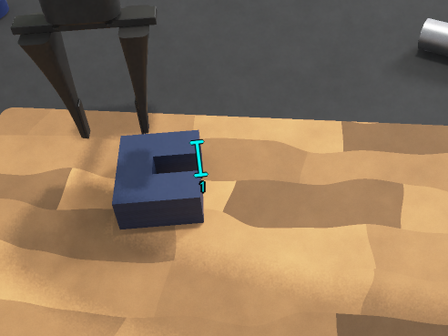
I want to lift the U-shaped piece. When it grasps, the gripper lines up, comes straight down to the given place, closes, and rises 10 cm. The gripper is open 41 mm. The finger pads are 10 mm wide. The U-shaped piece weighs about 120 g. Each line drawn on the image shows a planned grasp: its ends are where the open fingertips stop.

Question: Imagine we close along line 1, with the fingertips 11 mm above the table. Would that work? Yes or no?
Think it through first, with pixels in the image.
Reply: Open fingertips: [196, 142] and [200, 174]
Way in: clear.
The fingers overlap it by 20 mm from their tips.
Width at the pads: 28 mm
Once gripped, the pads press on it head-on.
Weight: about 120 g
Center of mass: [157, 178], 42 mm horizontally from the middle of where it's gripped
The pads can hold that.
Answer: Yes
